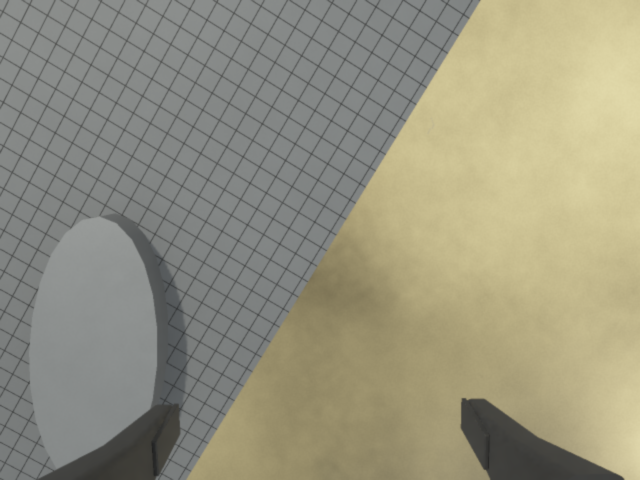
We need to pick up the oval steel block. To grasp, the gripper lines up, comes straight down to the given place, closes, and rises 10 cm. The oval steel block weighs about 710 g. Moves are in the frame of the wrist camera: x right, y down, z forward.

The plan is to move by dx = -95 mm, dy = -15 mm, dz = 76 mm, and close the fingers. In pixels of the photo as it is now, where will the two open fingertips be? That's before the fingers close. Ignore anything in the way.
(16, 327) and (206, 324)

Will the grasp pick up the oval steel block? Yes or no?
Yes
